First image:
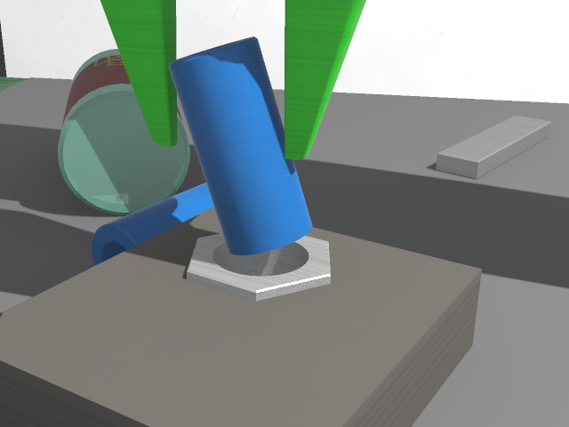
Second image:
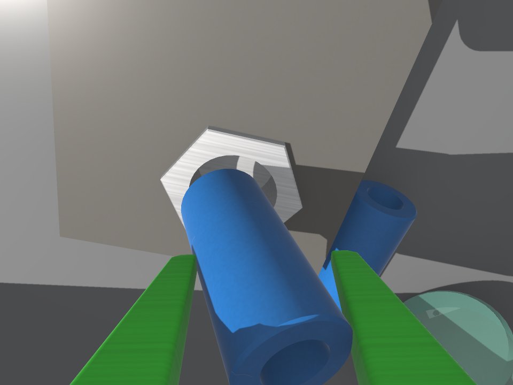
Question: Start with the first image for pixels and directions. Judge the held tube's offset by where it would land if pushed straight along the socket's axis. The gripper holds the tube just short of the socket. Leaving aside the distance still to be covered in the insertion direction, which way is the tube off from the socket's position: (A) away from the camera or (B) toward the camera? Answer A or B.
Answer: B
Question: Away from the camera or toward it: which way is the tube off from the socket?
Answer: toward
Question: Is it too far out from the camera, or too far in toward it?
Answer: Too far in toward the camera, 0.9 mm.
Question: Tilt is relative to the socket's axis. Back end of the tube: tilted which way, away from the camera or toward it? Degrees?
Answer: Away from the camera, 7°
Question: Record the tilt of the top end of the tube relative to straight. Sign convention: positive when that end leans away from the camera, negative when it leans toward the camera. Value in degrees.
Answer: 7°
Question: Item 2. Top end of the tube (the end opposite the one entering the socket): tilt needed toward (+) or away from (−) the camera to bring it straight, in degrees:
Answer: 7°
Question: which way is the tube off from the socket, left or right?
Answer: right
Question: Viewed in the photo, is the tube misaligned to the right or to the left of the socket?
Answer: Right
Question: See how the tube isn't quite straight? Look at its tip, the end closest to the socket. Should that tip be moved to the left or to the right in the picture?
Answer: Left
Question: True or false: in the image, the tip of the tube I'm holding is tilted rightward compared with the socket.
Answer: True
